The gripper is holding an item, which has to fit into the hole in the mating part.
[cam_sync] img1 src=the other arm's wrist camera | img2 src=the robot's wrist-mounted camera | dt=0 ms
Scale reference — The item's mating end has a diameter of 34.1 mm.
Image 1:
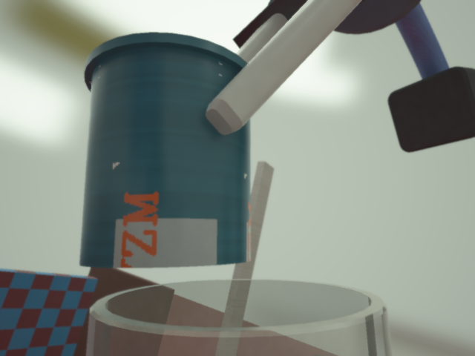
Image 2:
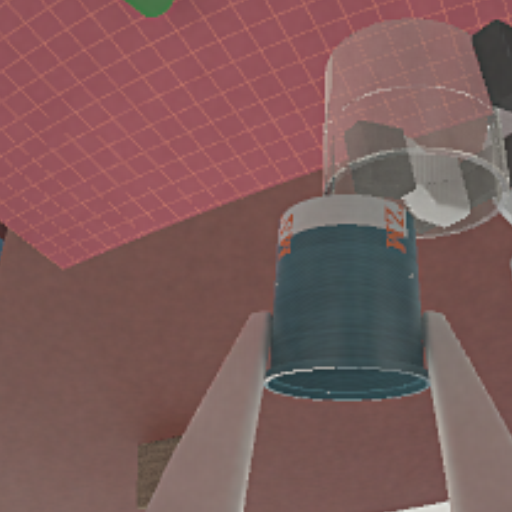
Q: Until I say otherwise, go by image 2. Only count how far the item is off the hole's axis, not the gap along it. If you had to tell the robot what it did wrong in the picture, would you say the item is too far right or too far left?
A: I'd say it's too far left.
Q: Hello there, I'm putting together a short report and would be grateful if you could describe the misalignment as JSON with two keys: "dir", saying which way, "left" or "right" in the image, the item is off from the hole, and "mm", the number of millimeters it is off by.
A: {"dir": "left", "mm": 17.6}
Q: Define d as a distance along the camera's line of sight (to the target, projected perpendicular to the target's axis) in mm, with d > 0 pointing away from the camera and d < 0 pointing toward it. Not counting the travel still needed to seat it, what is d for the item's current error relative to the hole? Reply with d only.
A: 4.3
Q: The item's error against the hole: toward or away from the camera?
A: Away
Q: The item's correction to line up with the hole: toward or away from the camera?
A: Toward
